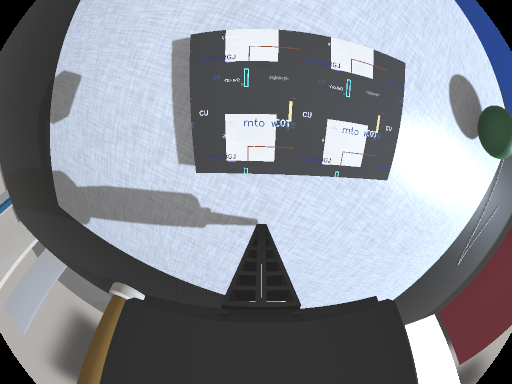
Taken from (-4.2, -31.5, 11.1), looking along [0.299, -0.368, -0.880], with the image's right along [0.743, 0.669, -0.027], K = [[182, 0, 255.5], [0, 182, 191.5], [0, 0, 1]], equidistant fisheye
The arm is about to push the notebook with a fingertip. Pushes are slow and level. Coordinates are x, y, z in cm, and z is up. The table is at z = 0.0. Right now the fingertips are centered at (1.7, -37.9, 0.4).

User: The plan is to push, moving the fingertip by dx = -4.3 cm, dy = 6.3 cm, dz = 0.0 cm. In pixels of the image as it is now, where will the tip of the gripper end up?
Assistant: (280, 121)

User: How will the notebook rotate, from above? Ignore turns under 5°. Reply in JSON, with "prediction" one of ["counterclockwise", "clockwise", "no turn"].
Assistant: {"prediction": "clockwise"}

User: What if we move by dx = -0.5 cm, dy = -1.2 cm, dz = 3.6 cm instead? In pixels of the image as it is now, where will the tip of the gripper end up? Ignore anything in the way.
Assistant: (242, 269)
